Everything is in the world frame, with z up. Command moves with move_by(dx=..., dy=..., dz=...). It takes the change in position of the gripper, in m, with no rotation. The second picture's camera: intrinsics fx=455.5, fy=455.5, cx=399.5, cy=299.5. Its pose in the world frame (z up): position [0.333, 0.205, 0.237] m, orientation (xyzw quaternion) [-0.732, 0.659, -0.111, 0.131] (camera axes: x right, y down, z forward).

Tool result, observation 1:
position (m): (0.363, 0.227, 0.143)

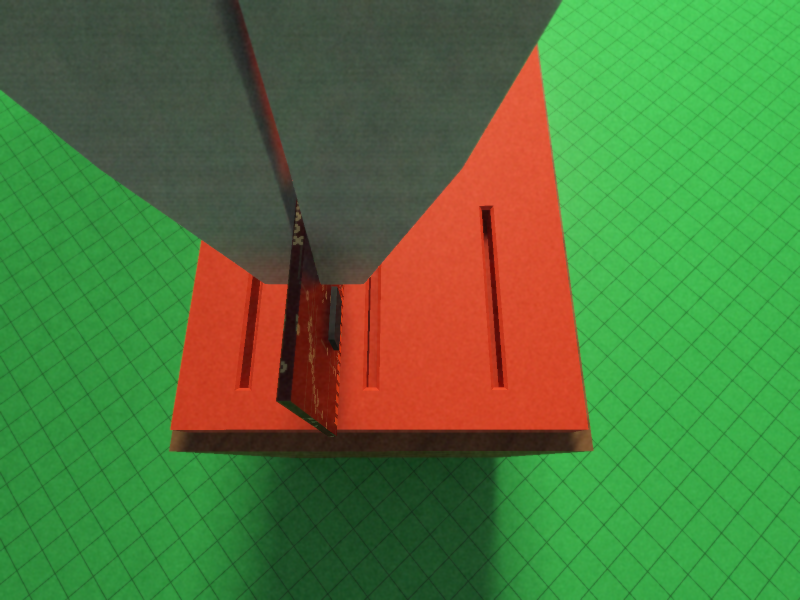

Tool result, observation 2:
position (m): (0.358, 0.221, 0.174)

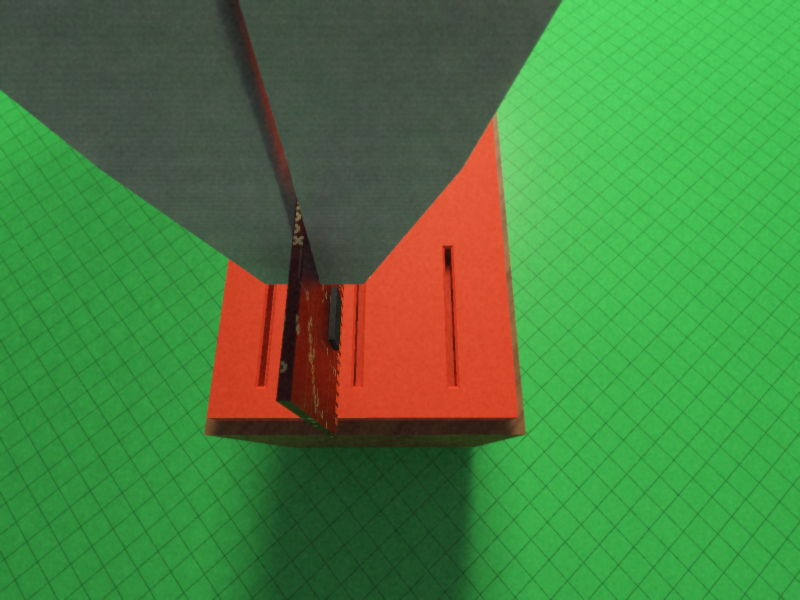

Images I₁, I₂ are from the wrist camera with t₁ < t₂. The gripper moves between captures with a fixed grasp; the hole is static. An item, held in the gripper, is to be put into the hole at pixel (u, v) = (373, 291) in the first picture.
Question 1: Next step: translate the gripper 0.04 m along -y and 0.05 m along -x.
move_by(dx=-0.050, dy=-0.040, dz=0.000)
